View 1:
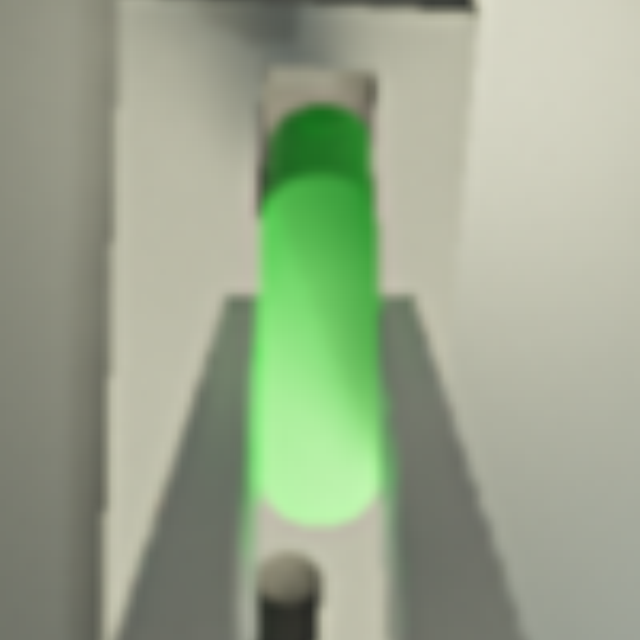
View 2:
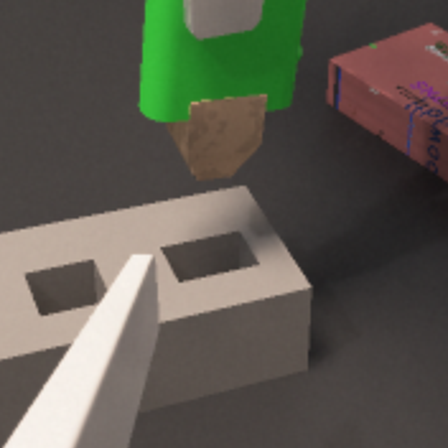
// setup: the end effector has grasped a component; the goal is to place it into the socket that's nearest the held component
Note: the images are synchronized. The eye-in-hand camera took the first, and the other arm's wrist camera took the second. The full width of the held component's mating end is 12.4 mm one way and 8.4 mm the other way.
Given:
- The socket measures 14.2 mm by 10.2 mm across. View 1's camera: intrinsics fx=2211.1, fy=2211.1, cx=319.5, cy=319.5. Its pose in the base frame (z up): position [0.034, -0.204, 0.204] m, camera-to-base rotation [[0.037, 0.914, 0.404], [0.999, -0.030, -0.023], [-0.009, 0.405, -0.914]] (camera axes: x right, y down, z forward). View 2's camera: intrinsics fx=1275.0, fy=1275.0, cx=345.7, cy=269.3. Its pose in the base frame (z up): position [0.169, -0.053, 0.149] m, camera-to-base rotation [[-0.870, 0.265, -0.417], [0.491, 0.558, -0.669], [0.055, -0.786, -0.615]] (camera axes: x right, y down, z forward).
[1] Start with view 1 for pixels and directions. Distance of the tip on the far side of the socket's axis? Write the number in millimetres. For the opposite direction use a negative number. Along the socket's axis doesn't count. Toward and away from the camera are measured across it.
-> 0

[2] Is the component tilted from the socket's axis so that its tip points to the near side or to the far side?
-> far side

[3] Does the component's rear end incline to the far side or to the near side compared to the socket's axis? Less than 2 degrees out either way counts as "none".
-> near side

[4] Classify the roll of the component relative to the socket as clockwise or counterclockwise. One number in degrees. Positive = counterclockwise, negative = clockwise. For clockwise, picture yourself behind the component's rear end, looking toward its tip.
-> 3
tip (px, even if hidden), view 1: (321, 216)
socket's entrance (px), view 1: (315, 145)
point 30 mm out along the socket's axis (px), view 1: (311, 275)
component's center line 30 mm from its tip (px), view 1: (320, 331)
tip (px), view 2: (209, 172)
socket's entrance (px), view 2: (210, 256)
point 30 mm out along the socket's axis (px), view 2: (207, 100)
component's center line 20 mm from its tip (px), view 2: (221, 59)
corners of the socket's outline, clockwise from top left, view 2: (160, 247), (239, 230), (260, 264), (178, 283)
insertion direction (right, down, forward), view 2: [-0.06, 0.79, 0.62]
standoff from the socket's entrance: 17 mm
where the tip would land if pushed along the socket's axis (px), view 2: (211, 258)
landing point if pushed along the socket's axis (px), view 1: (322, 146)

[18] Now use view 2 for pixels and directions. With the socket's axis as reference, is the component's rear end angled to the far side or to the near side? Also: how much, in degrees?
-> far side, 2 degrees
